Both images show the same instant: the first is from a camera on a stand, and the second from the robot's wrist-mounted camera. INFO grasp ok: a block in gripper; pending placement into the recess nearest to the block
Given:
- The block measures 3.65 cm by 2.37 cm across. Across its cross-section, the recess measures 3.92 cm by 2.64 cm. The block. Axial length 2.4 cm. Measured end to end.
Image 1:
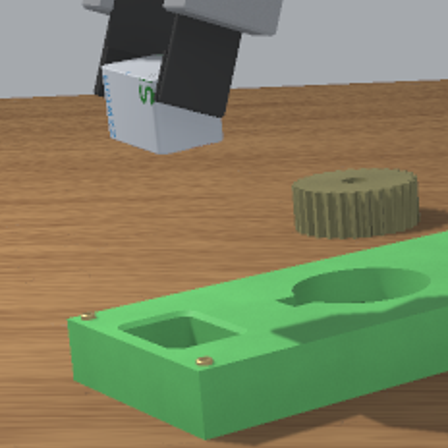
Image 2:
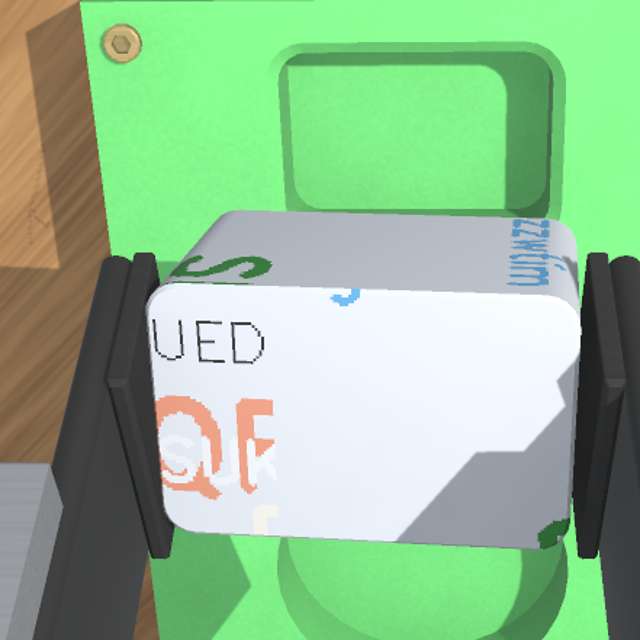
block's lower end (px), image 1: (166, 139)
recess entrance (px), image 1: (181, 328)
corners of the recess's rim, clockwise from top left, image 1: (117, 326), (186, 310), (246, 331), (176, 349)
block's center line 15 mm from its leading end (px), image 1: (161, 93)
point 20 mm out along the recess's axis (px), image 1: (175, 270)
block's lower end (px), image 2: (392, 326)
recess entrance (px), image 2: (415, 147)
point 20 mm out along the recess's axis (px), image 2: (409, 189)
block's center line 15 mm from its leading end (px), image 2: (374, 383)
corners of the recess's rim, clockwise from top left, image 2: (274, 55), (555, 53), (549, 235), (285, 235)
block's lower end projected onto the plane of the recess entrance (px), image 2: (416, 156)
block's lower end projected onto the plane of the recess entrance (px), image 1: (184, 328)

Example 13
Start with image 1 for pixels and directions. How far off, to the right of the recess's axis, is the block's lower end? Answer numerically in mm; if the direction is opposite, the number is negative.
1.0

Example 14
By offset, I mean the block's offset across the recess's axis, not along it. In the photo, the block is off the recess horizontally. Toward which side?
The right side

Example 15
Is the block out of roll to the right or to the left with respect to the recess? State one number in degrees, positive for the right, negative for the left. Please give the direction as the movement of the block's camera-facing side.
-1

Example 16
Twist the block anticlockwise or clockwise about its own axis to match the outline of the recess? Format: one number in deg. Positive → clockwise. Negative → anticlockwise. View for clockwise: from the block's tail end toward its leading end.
-1

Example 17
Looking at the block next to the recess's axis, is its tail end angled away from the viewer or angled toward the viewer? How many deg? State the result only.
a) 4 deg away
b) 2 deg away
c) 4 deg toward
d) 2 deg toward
c

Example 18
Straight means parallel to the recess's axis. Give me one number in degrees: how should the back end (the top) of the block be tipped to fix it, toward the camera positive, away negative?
-4°

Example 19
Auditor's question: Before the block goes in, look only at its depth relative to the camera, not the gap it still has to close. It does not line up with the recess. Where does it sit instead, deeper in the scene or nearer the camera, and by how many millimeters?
Deeper in the scene, 0.7 mm

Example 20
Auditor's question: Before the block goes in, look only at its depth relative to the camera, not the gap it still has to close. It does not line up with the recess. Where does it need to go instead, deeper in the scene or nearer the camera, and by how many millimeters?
Nearer the camera, 0.7 mm
